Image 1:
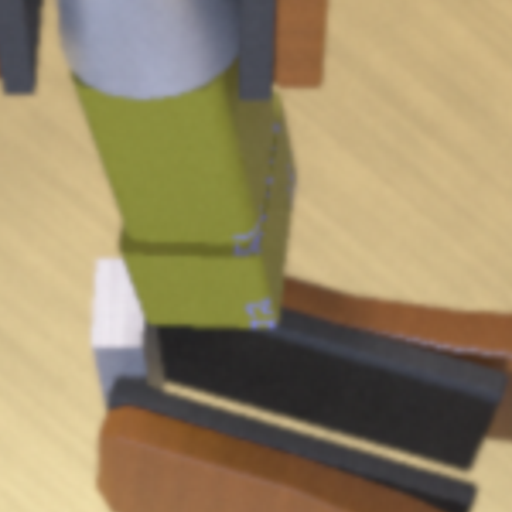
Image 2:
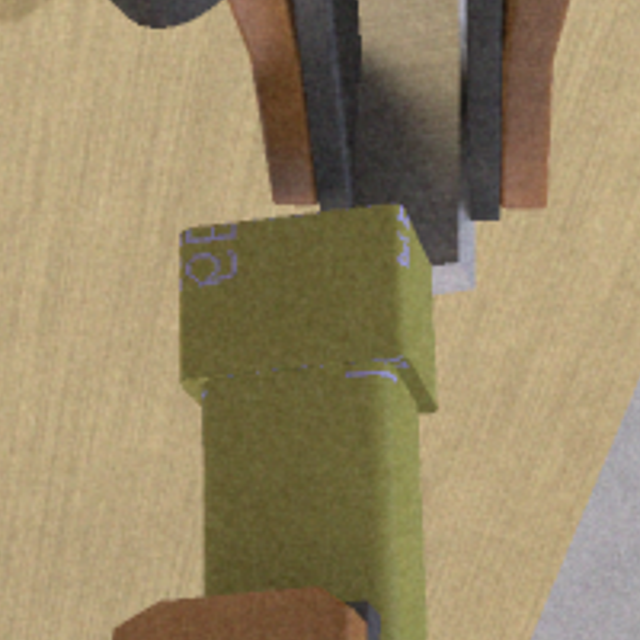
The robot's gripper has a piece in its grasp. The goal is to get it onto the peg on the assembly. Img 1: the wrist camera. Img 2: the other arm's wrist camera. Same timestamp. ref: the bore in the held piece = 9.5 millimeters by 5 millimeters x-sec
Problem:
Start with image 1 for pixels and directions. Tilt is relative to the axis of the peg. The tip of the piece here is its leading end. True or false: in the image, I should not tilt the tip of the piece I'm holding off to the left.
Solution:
False
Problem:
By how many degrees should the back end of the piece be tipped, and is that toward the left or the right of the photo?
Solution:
6°, toward the right.
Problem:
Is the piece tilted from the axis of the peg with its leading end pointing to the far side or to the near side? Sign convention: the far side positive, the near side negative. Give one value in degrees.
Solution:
0
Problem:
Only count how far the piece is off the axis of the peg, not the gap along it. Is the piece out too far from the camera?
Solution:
Yes
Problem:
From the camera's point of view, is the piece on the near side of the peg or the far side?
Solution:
The far side.
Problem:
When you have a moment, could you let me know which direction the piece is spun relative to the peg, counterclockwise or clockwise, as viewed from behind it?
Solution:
Clockwise
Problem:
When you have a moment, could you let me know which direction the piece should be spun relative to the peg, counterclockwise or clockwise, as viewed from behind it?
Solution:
Counterclockwise
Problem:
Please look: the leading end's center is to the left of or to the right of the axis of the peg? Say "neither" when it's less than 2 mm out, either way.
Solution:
right
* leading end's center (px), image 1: (221, 245)
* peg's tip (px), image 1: (119, 302)
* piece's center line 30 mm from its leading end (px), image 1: (162, 33)
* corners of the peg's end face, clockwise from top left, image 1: (97, 259), (146, 259), (141, 346), (91, 346)
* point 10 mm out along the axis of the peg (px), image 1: (107, 239)
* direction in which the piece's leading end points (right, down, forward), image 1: [0.15, 0.44, 0.88]
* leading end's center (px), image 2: (308, 248)
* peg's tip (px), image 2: (412, 284)
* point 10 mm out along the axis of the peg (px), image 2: (411, 401)
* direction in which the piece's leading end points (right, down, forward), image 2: [-0.05, -0.96, 0.29]
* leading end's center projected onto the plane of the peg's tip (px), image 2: (309, 237)
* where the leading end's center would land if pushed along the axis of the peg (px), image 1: (222, 251)
